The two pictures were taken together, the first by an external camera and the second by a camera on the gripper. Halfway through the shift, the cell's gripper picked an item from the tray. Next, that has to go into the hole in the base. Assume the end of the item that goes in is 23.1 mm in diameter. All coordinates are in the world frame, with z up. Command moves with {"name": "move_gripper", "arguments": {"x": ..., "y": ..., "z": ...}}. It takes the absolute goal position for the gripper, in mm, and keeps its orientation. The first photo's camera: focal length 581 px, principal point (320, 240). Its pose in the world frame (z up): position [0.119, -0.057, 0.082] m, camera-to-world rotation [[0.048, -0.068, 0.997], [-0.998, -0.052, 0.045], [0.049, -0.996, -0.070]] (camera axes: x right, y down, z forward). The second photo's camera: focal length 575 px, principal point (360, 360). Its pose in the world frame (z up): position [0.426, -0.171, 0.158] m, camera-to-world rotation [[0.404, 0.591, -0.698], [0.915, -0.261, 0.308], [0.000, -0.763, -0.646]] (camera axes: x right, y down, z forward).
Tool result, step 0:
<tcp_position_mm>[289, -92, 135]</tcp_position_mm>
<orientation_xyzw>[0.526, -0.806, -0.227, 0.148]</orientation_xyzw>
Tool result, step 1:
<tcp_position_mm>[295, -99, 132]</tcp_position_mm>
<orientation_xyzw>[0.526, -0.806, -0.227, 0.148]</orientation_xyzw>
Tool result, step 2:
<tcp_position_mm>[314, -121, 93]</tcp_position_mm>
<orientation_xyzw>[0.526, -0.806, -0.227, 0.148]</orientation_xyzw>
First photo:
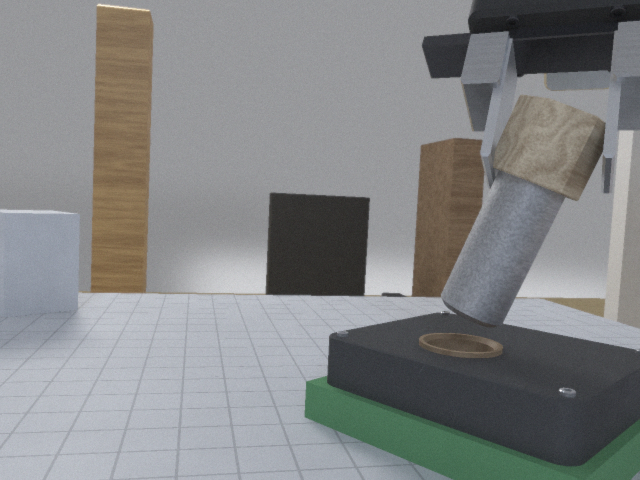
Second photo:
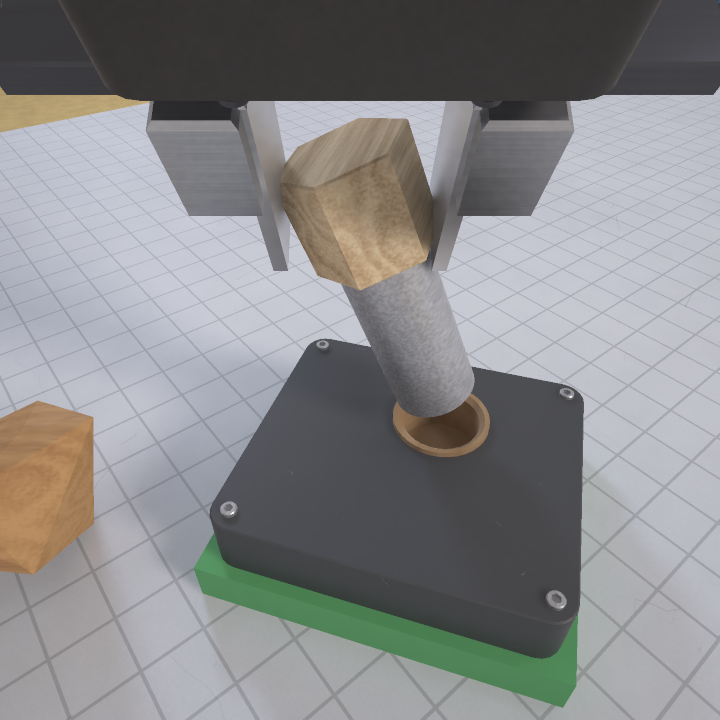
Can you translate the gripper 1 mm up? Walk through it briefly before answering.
Now at [314, -121, 93]
Move by [0, 0, 1]
x: 314 + 0 = 314
y: -121 + 0 = -121
z: 93 + 1 = 94
Answer: {"name": "move_gripper", "arguments": {"x": 314, "y": -121, "z": 94}}
